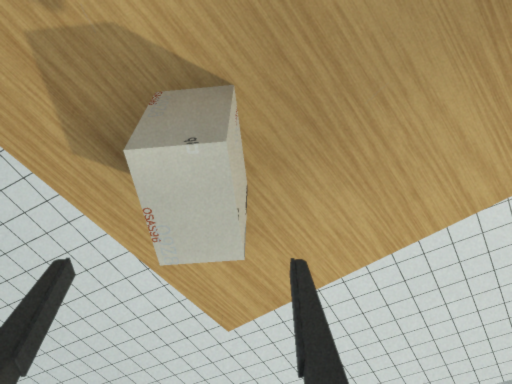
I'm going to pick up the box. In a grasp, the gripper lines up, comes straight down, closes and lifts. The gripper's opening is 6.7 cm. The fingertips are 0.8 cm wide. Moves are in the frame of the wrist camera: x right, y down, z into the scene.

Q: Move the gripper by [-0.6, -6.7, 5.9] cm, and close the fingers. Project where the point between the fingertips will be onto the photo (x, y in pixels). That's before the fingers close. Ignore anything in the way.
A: [191, 93]

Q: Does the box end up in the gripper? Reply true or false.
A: false
